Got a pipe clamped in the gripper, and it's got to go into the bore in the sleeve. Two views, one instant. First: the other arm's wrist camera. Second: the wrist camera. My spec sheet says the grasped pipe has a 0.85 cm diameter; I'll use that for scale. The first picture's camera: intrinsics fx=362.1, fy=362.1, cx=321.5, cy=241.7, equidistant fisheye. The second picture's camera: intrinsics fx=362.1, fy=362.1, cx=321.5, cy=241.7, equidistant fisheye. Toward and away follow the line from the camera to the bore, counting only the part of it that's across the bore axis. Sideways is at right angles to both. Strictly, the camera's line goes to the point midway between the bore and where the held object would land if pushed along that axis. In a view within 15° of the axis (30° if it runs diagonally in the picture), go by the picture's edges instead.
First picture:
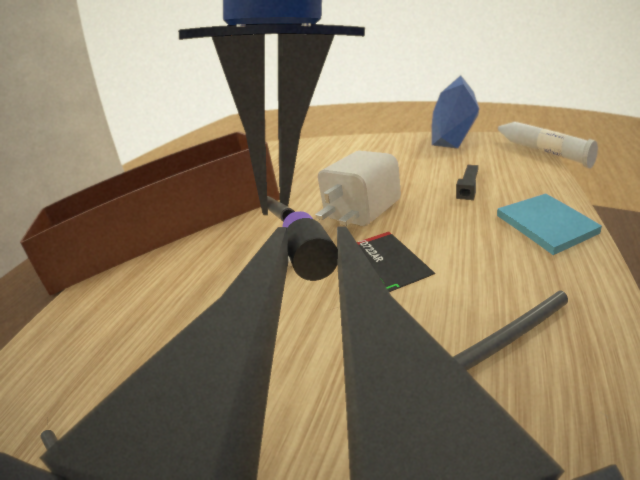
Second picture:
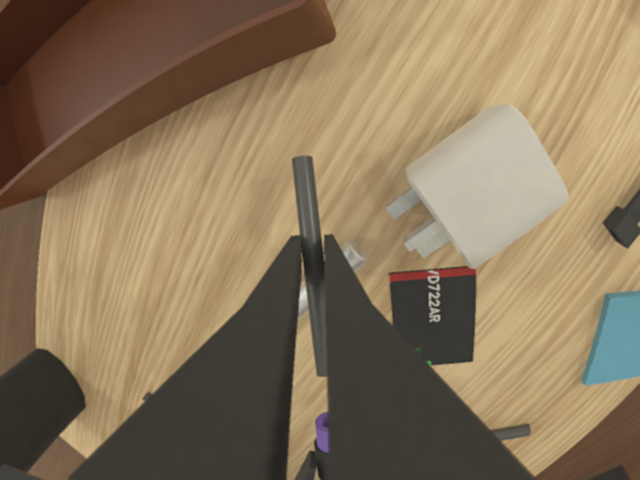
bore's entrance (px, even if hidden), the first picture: (298, 226)
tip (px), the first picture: (288, 215)
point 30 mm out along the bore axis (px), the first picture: (288, 207)
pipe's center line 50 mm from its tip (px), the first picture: (273, 206)
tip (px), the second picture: (326, 373)
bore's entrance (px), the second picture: (332, 421)
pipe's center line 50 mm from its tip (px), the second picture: (312, 254)
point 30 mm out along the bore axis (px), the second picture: (328, 366)
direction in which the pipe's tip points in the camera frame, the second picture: [0.11, 0.99, 0.03]
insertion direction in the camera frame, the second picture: [0.07, 0.97, 0.22]
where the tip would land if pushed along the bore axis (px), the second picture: (329, 417)
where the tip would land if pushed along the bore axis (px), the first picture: (296, 232)

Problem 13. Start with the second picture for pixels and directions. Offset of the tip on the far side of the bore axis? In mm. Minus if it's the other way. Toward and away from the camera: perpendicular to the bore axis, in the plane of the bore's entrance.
3

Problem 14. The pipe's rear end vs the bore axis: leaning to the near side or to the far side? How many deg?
far side, 11.3°

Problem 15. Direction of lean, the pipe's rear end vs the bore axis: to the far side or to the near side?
far side

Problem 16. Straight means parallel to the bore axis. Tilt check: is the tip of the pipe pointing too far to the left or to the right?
right

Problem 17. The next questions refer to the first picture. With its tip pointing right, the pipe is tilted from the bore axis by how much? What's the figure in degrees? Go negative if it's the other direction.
6.8

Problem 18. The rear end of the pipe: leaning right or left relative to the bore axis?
left
